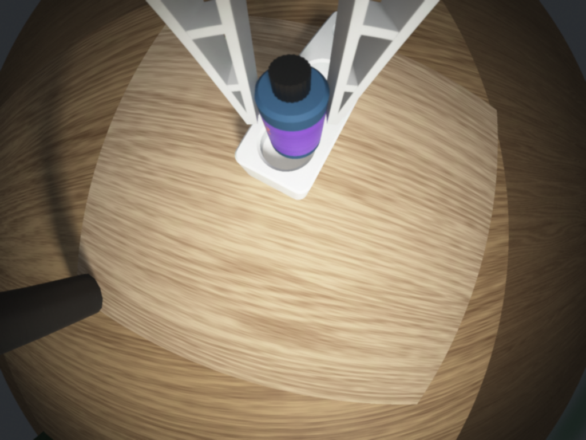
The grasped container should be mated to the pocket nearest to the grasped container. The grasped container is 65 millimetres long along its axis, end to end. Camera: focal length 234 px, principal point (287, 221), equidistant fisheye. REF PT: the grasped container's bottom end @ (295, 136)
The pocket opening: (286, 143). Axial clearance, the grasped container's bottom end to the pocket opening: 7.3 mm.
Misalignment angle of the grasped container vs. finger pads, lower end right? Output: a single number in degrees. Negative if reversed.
3

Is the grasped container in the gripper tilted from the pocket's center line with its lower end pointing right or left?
Right

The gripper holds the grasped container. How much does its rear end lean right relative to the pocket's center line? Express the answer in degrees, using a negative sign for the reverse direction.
-2

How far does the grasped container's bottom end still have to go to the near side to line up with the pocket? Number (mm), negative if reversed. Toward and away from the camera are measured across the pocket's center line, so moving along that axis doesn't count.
2.0

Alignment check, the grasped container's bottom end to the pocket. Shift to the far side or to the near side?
Near side

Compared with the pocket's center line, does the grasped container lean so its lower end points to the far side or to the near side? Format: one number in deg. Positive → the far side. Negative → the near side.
-1

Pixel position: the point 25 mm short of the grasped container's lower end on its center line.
(293, 117)

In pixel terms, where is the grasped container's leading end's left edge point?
(273, 136)

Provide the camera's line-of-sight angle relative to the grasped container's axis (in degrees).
22

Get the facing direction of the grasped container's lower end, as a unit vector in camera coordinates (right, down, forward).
[0.06, 0.02, 1.00]

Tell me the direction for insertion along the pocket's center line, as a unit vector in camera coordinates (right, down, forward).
[0.02, 0.00, 1.00]

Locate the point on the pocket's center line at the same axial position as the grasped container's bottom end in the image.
(286, 139)

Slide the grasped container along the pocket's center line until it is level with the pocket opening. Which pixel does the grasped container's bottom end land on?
(295, 140)

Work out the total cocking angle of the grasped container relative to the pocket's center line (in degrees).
3
